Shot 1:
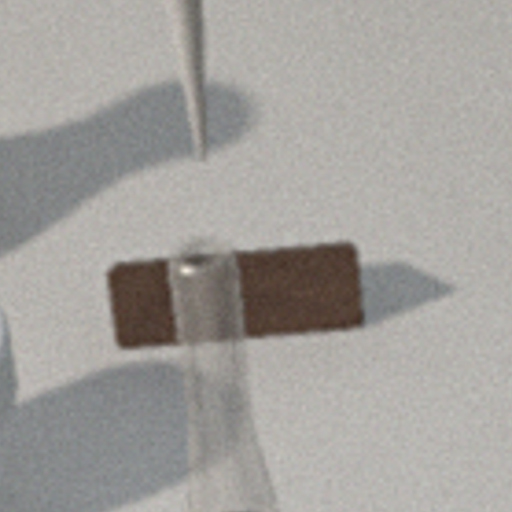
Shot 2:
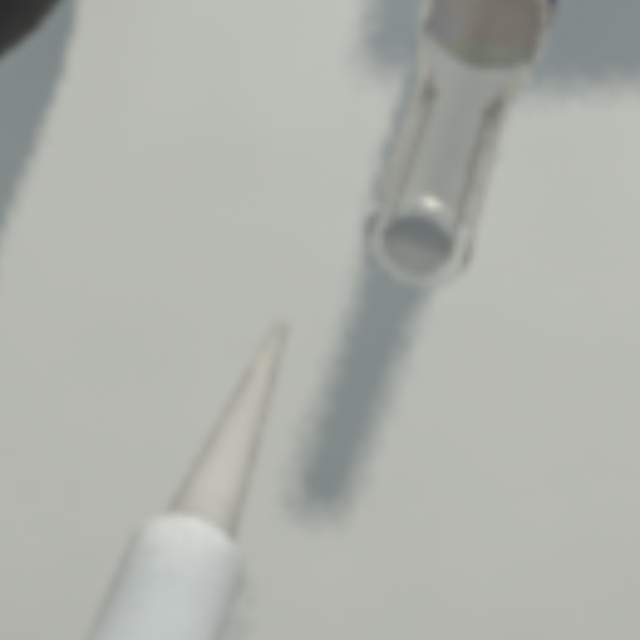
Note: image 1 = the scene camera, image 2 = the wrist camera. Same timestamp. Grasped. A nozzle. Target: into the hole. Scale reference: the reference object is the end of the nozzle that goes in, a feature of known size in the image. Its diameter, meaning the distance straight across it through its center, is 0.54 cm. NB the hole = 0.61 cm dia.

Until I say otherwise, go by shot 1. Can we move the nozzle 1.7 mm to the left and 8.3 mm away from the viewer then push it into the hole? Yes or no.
Yes. It's already straight, so go ahead.
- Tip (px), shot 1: (203, 160)
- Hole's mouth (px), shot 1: (201, 252)
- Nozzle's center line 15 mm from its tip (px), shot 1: (191, 62)
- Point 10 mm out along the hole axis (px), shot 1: (194, 192)
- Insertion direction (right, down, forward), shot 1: [0.11, 0.89, 0.43]
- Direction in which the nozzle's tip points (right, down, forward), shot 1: [0.11, 0.89, 0.43]
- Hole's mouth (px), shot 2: (417, 245)
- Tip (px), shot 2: (281, 323)
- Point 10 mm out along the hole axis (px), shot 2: (399, 304)
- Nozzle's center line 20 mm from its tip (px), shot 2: (220, 477)
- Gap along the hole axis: 20.2 mm
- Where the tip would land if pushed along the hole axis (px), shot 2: (330, 200)
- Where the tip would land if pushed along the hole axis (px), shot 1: (217, 284)
